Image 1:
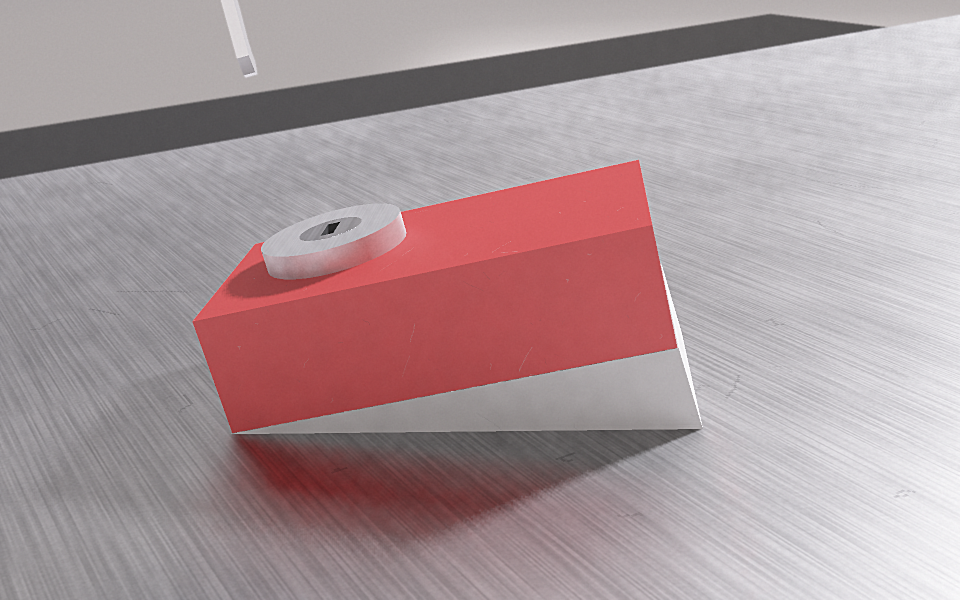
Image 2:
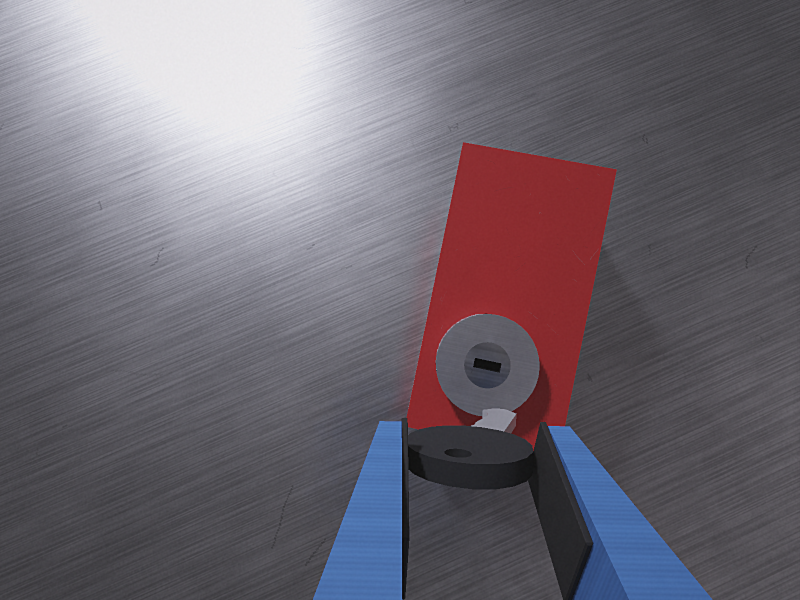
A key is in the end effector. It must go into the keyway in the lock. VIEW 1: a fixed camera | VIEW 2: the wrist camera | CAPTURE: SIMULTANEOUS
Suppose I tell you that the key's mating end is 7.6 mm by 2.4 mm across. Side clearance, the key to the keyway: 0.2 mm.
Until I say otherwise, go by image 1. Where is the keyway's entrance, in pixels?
(330, 228)
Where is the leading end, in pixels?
(250, 74)
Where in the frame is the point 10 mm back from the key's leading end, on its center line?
(237, 26)
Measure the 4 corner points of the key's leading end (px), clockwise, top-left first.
(243, 75), (255, 72), (257, 74), (245, 77)
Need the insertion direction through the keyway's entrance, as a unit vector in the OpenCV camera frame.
[0.24, 0.91, 0.33]
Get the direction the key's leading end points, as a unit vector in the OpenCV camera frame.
[0.26, 0.96, 0.02]
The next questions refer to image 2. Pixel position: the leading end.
(500, 414)
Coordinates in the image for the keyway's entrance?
(487, 365)
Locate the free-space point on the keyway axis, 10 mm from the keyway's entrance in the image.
(491, 369)
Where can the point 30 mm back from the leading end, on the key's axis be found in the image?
(466, 454)
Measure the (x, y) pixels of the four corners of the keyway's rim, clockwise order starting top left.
(474, 357), (501, 363), (499, 372), (473, 367)
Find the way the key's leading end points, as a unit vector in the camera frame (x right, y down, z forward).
[0.38, 0.02, 0.92]
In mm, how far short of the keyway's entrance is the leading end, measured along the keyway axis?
34.7 mm
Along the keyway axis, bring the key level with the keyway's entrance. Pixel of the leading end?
(482, 387)
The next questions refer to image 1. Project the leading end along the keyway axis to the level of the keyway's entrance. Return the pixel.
(301, 235)
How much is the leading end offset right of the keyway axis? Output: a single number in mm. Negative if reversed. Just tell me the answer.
-6.3
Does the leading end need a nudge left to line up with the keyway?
No
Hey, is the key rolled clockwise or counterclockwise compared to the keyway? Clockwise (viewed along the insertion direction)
Counterclockwise
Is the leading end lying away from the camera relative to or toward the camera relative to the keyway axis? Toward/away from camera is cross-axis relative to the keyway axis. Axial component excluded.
Away
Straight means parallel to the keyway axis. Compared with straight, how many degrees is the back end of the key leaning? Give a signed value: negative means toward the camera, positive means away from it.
+19°
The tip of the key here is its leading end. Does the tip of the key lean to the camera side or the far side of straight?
It leans to the camera side, by 19°.
